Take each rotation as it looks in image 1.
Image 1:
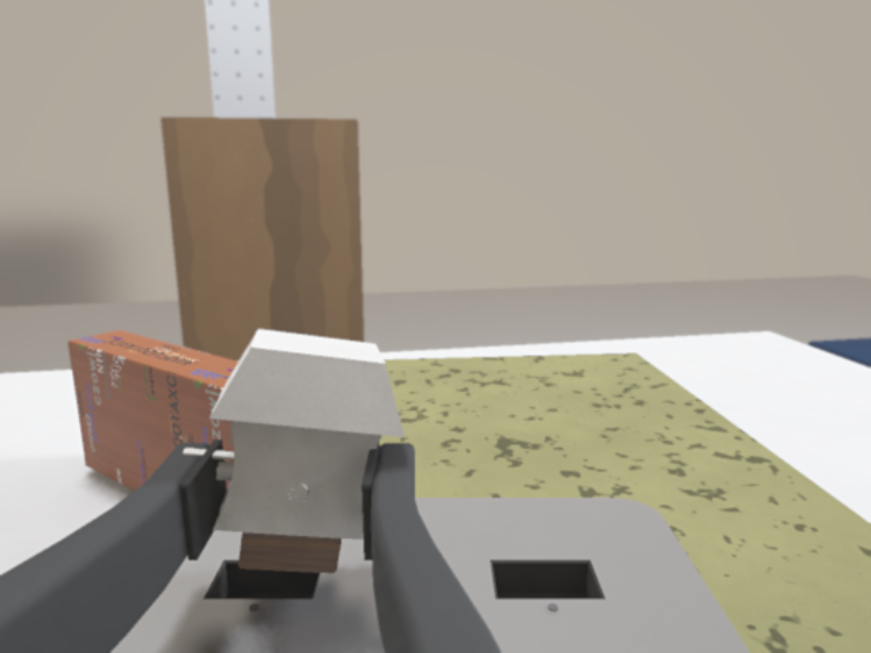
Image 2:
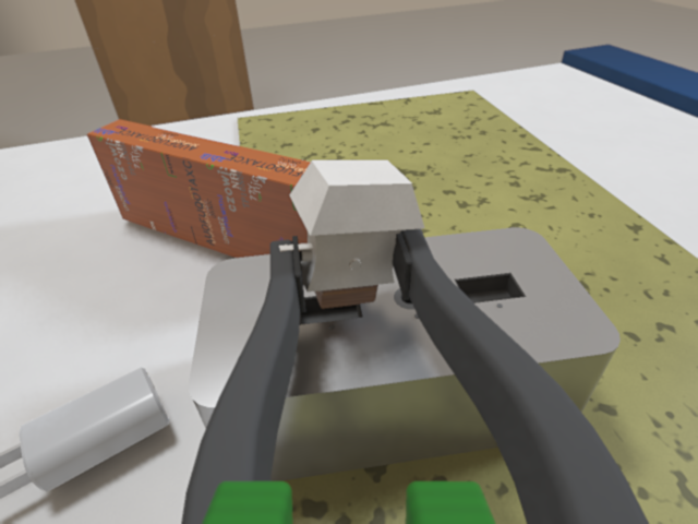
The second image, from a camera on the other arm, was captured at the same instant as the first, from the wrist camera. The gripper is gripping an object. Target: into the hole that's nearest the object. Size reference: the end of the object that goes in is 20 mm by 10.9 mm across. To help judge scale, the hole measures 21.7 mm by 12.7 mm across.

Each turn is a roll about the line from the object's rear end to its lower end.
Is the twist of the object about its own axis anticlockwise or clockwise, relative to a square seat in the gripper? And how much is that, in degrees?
11° anticlockwise
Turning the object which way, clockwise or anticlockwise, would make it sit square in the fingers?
clockwise
